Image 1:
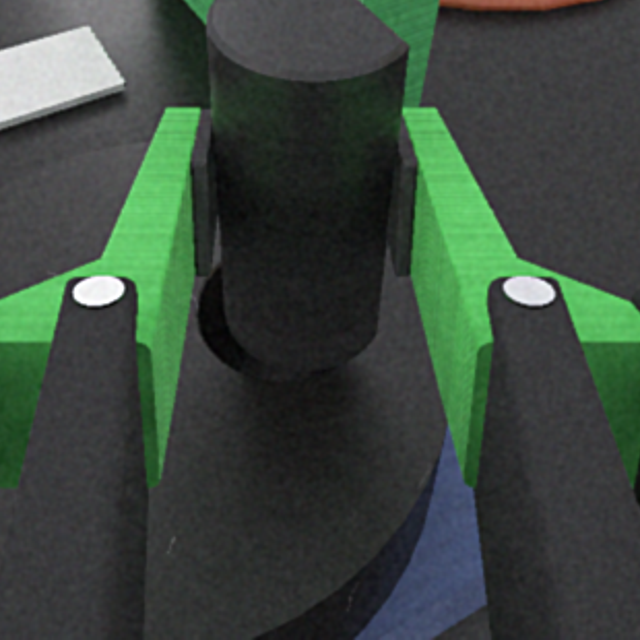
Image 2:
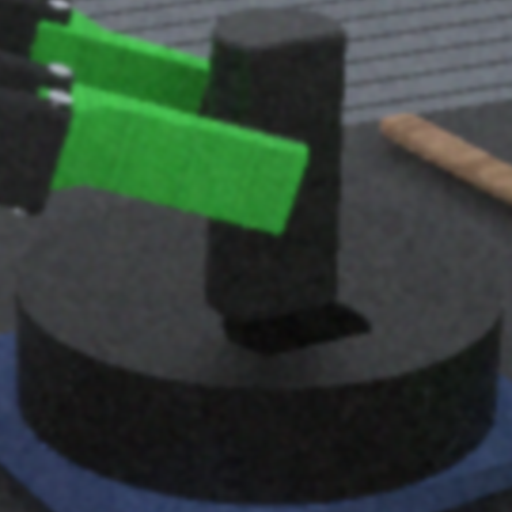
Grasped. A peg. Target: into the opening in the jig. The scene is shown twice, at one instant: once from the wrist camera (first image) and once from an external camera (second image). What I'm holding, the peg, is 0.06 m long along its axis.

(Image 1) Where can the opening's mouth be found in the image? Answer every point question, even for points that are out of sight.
[282, 306]
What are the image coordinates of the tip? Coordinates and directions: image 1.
[303, 306]
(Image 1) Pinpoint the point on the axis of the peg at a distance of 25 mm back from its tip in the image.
[306, 203]
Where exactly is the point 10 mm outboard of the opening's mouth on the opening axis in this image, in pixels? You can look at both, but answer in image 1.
[282, 270]
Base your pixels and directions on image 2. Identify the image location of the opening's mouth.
[295, 325]
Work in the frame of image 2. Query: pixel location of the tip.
[270, 301]
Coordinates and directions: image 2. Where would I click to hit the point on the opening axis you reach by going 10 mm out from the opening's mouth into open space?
[297, 281]
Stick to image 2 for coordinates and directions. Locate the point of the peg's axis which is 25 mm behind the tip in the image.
[273, 189]
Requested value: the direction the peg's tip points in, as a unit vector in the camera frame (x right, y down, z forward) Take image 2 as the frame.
[0.00, 0.93, 0.37]
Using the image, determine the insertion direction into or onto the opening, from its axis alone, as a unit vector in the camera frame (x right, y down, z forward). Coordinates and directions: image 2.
[0.00, 0.93, 0.37]
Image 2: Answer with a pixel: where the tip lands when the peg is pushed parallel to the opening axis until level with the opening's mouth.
[269, 333]
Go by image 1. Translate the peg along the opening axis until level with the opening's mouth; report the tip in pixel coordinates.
[302, 332]
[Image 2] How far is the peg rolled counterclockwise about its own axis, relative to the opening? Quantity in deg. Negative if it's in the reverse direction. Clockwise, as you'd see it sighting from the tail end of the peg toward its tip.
-1
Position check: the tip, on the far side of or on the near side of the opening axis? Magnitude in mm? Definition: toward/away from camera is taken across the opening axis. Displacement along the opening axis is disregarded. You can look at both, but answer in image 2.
4.1 mm to the near side
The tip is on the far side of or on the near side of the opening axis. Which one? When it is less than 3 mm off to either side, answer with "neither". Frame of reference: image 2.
Near side
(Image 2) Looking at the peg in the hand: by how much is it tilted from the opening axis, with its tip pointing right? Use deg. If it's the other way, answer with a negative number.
0
